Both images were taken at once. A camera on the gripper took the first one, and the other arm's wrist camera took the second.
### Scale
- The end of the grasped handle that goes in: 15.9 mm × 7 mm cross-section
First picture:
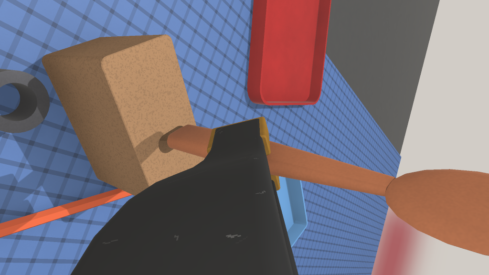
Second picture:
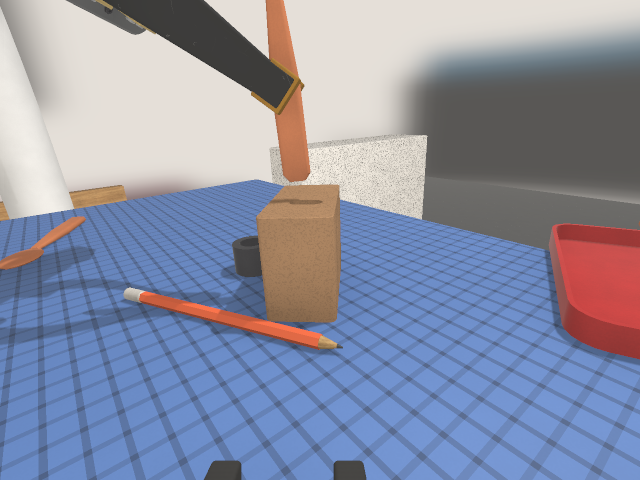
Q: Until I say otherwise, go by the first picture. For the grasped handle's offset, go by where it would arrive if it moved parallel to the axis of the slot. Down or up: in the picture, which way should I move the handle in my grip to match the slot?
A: down

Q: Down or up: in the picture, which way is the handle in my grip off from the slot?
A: up

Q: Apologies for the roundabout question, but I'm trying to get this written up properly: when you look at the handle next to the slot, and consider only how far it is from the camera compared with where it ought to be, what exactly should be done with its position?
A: Move it farther from the camera

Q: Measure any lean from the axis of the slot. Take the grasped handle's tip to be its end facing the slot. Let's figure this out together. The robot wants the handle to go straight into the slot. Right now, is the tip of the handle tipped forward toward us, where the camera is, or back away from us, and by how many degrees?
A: Back away from us, 5 degrees.

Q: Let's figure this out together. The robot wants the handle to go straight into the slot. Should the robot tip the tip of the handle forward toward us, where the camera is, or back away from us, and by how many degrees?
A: Forward toward us, 5 degrees.

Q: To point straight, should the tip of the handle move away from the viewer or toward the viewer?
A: toward
